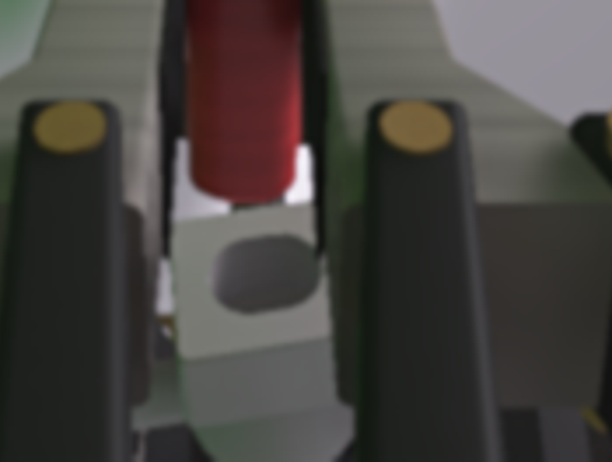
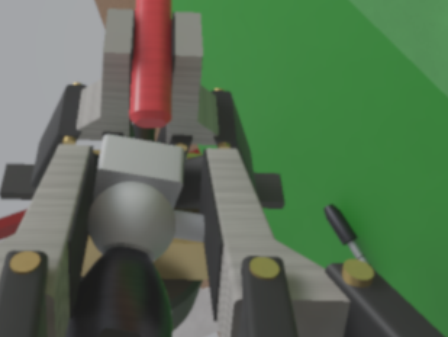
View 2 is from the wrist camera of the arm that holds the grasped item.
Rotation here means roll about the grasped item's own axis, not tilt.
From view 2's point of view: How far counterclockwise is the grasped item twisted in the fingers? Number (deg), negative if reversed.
-8

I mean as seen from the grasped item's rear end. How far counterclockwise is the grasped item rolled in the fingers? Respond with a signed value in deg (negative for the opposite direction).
-8
